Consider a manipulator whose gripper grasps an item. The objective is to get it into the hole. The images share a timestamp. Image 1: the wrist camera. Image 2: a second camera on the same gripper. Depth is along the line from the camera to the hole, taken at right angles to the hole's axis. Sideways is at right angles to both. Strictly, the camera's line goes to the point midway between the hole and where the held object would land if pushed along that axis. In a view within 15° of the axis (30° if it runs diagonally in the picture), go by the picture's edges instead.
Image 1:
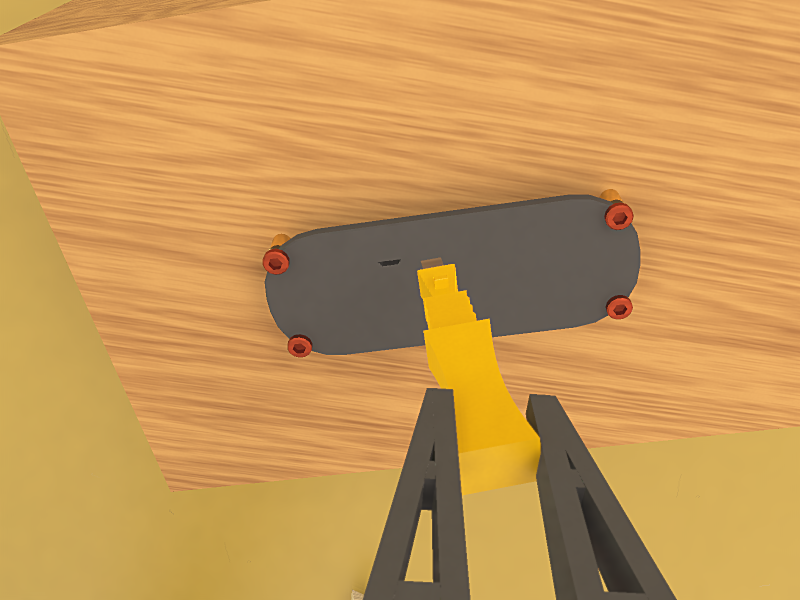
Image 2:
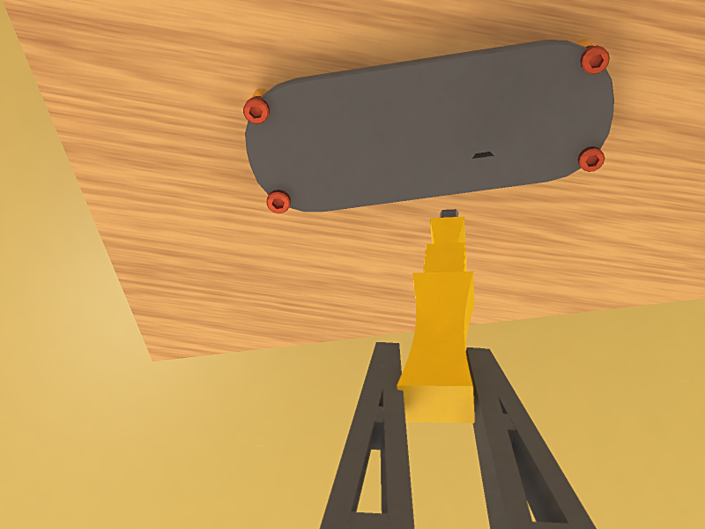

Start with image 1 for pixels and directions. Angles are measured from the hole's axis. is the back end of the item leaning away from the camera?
no

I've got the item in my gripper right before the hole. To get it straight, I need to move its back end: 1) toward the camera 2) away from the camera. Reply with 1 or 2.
2

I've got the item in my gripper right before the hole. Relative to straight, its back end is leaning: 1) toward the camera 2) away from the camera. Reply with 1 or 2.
1

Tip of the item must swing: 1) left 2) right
2

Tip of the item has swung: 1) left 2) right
1

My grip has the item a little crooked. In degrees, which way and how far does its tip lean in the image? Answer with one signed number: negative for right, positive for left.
8°

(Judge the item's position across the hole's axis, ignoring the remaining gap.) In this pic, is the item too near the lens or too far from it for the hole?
Too near

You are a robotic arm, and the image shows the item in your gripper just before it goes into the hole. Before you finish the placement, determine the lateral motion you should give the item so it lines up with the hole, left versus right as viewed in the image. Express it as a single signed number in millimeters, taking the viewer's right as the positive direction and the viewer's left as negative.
-9.7 mm
